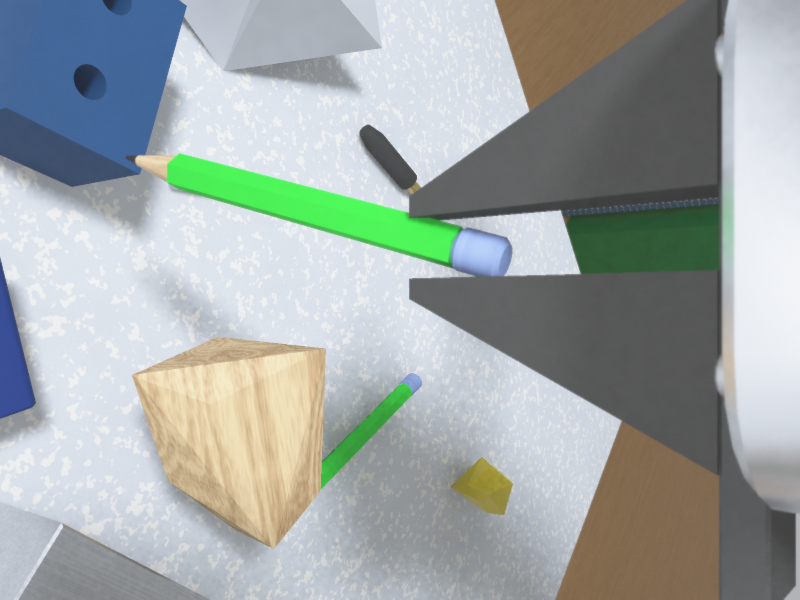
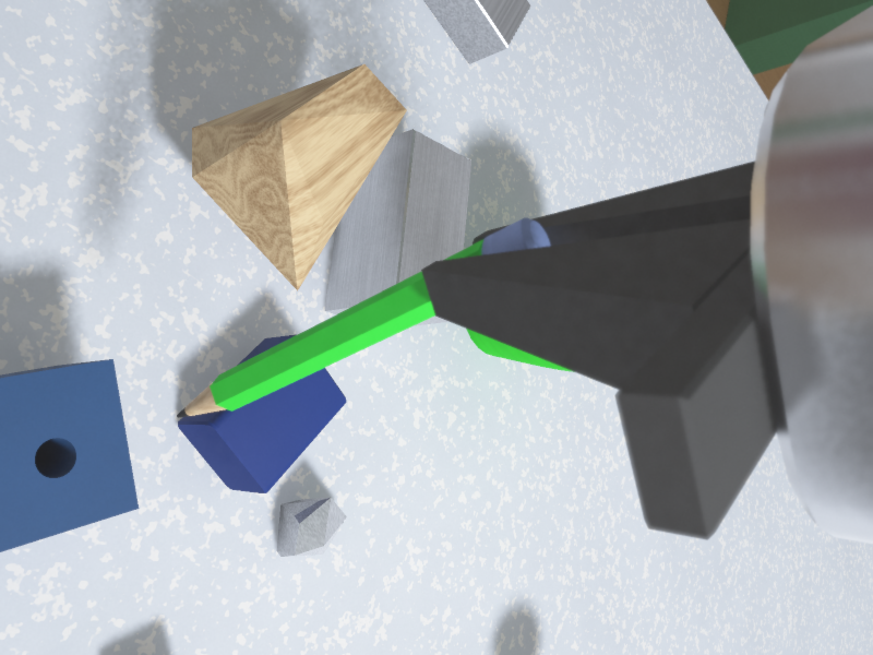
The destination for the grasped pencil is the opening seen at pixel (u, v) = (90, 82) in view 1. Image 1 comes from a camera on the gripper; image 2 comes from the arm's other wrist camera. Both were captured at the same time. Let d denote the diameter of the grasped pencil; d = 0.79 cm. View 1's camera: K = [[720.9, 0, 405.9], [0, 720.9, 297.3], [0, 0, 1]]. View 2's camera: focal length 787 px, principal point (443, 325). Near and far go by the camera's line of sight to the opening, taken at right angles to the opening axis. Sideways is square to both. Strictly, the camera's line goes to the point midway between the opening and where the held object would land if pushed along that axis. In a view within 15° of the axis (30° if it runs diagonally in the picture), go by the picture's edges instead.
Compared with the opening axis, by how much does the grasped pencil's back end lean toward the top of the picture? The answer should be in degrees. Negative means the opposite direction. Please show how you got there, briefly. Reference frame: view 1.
Leading end at (126, 157)
50 mm back along its center line: (310, 207)
If it were straight, that would be at (286, 123)
The difference has a component of 90.4 px toward the bottom of the picture
At about 5.43 px/mm, that's 90.4 / 5.43 = 16.6 mm
Its back end leans asin(16.6 / 50) = 19° that way, so its leading end points toward the top of the picture
Answer: -19
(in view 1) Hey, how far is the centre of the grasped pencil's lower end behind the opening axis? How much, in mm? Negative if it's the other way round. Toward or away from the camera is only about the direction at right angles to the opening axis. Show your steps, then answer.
View 1: leading end at (126, 157), opening at (90, 82)
View 2: leading end at (178, 416), opening at (55, 458)
Let g be the gap along the axis, d the offset away from view 1's camera, and s the offset downward in view 1
s ≈ 17.7 mm
In view 1 it looks 0.2 mm out along the axis: 0.55 g + 0.83 d - 0.07 s = 0.2
In view 2 it looks 21.6 mm out along the axis: 0.34 g - 0.83 d + 0.44 s = 21.6
Solving: g = 17.1 mm, d = -9.6 mm
Answer: -9.6
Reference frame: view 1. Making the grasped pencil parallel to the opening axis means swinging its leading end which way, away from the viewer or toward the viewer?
Away
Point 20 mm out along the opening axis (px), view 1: (140, 65)
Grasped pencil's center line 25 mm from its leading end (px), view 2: (256, 377)
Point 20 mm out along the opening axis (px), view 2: (95, 462)
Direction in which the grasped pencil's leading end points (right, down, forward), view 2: [-0.78, 0.36, 0.51]
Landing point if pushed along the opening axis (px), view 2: (142, 415)
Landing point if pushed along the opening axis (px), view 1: (85, 166)
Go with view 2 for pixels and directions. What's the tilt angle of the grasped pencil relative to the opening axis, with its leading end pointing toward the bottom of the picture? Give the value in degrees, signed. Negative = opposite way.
18
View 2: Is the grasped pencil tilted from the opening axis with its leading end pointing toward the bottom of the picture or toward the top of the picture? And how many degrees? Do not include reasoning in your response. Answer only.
18° down
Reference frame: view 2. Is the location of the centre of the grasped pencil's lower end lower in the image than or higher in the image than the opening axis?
Higher
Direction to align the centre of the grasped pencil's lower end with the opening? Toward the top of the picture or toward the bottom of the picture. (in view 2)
Down
